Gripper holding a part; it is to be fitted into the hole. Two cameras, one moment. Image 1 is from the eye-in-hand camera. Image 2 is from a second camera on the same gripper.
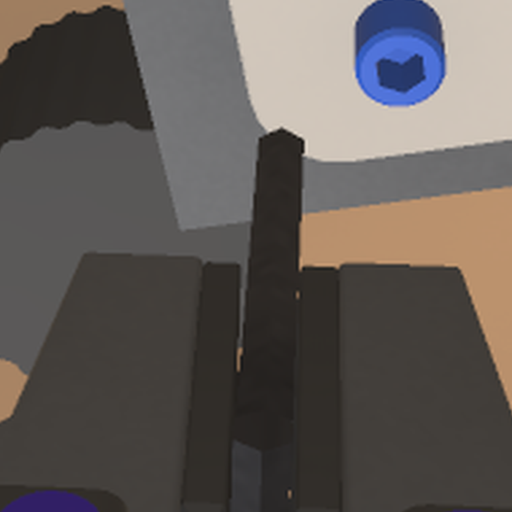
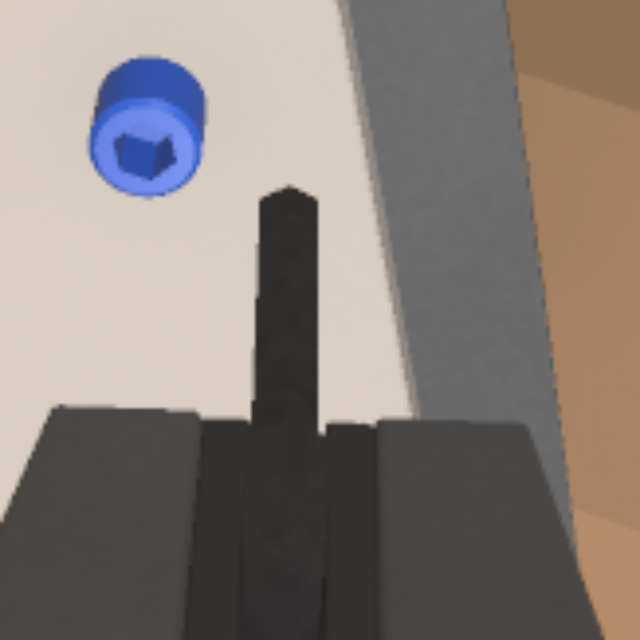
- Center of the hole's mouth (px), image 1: [400, 70]
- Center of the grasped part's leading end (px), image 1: [281, 148]
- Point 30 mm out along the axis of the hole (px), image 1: [420, 347]
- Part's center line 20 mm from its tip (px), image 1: [270, 323]
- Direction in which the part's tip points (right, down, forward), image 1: [0.08, -0.54, 0.84]
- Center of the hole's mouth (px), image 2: [144, 151]
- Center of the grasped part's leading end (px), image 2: [288, 210]
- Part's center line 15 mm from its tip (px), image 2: [285, 397]
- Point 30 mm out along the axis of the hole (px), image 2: [93, 493]
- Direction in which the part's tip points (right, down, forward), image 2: [0.05, -0.63, 0.77]
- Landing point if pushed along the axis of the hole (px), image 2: [292, 133]
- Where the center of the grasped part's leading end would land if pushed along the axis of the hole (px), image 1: [283, 85]
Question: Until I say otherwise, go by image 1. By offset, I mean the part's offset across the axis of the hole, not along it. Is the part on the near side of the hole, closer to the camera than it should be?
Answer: No
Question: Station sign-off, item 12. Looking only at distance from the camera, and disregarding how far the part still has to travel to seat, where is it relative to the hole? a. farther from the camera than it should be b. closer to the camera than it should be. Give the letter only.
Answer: a
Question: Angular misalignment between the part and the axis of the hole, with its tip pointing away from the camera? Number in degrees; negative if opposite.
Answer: 3
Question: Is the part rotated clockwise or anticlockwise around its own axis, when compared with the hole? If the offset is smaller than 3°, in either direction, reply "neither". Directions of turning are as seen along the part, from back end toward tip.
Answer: Clockwise
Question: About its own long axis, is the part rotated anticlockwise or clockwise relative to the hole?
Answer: Clockwise
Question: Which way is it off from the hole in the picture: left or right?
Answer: Left
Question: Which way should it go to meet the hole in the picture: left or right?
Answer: Right
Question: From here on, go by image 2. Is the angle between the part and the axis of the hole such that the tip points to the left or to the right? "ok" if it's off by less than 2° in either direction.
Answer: ok
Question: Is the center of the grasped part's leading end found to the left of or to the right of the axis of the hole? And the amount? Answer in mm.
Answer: 8 mm right
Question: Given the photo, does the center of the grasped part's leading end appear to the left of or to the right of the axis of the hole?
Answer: Right
